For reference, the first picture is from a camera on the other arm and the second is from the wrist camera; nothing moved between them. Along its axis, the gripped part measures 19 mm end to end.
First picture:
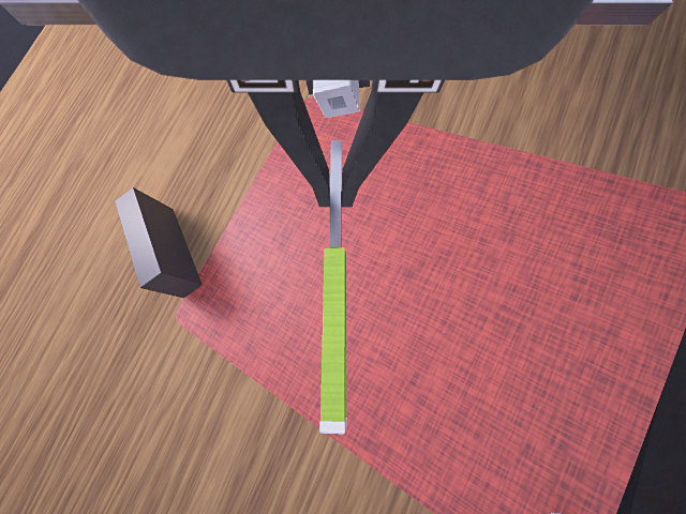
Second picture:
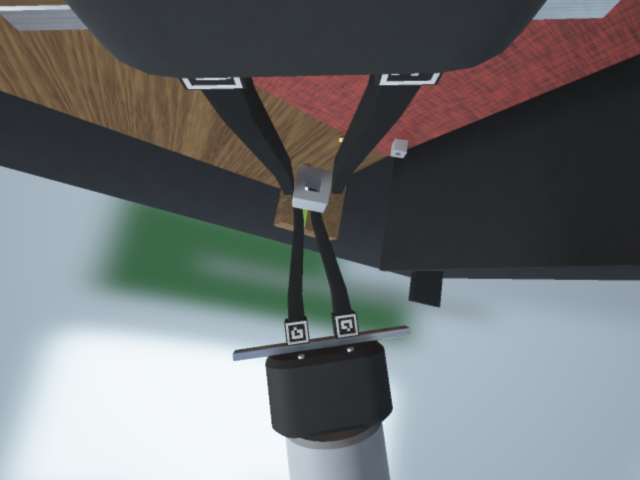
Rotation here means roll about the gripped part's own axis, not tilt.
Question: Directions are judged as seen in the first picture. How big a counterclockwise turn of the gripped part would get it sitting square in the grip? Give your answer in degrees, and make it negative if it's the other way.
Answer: -10.9
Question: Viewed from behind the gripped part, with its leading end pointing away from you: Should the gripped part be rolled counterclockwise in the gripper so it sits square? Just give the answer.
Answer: yes
